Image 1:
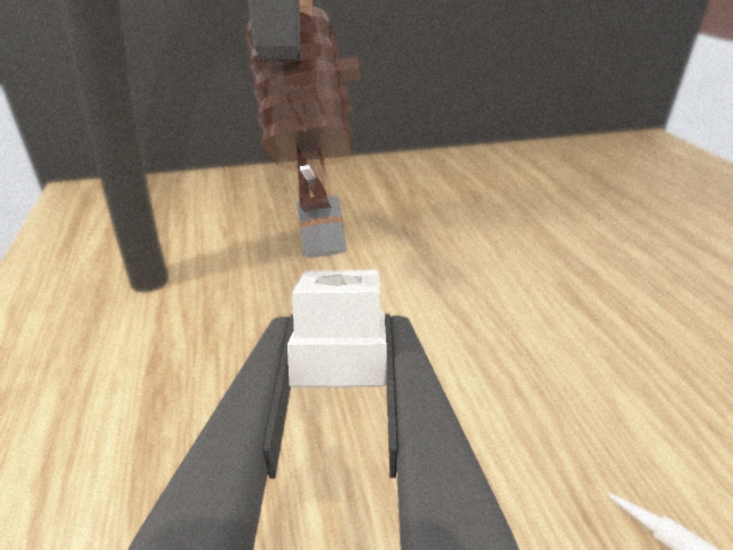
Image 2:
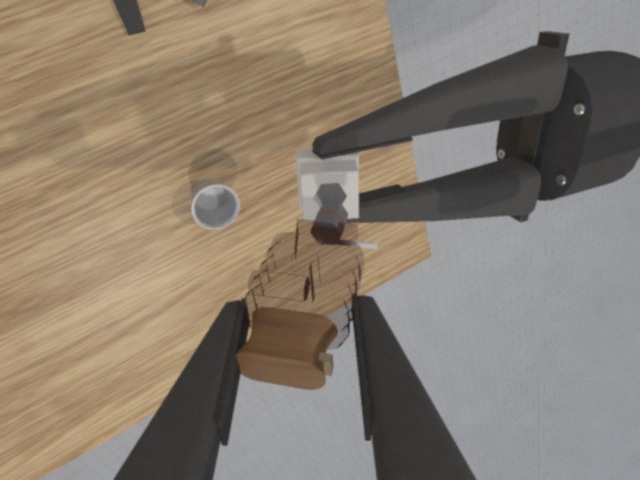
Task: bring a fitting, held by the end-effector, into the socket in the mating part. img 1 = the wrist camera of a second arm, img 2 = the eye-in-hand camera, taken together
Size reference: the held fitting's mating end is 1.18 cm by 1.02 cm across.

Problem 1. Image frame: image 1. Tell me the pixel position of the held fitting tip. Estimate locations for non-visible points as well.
(326,254)
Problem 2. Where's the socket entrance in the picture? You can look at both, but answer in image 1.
(338,279)
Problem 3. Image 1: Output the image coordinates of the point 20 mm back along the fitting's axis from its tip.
(314,175)
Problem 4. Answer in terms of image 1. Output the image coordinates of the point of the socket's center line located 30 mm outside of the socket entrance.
(335,158)
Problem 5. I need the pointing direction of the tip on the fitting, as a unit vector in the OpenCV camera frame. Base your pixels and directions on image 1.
[0.15, 0.99, -0.06]
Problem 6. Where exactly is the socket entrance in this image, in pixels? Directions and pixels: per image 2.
(330,197)
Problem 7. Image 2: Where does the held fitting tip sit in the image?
(333,211)
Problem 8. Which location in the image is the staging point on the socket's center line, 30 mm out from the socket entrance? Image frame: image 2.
(335,236)
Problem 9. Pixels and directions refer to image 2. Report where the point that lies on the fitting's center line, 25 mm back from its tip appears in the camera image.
(318,255)
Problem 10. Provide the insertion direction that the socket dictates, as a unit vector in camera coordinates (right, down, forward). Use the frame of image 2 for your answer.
[-0.04, -0.52, 0.85]
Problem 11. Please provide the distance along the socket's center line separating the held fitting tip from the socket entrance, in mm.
7 mm
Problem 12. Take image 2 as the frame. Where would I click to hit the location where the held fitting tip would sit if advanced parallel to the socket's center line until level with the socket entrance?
(332,203)
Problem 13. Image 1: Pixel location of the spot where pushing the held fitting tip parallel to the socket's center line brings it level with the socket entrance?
(327,280)
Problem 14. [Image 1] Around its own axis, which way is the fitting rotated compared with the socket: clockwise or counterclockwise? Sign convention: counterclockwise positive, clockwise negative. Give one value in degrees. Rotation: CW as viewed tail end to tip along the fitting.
0
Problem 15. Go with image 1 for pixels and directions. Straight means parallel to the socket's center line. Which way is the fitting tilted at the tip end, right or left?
Right
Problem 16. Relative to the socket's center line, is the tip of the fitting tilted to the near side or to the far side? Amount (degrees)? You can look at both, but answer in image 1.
Near side, 17°
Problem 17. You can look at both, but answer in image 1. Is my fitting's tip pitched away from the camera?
No.
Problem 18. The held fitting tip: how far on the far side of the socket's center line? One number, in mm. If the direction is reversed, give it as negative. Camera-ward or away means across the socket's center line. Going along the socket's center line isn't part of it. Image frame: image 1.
0
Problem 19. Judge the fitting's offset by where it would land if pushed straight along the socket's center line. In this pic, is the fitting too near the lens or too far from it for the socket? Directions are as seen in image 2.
Too far
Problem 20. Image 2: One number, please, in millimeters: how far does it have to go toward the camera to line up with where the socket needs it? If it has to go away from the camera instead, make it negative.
+3 mm
